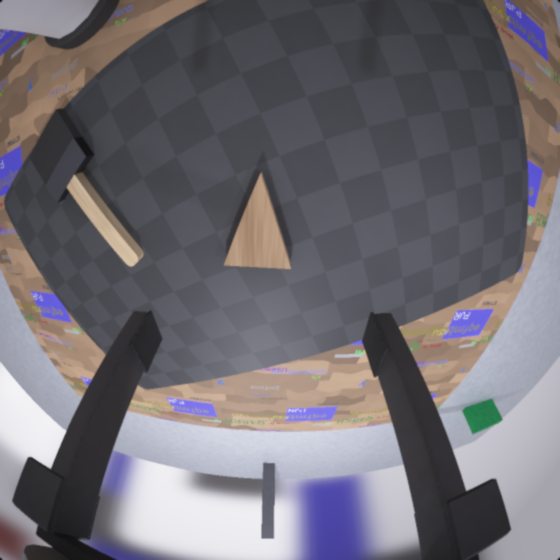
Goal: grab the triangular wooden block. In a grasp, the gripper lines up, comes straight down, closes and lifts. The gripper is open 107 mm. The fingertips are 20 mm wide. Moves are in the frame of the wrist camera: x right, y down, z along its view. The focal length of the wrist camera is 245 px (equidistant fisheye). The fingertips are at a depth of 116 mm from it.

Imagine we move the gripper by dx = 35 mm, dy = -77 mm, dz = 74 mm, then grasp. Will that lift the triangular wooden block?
No.

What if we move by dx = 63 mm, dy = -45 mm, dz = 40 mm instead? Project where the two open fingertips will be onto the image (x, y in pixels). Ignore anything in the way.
[277, 245] and [424, 250]

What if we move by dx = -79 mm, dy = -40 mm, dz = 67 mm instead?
[118, 261] and [233, 259]
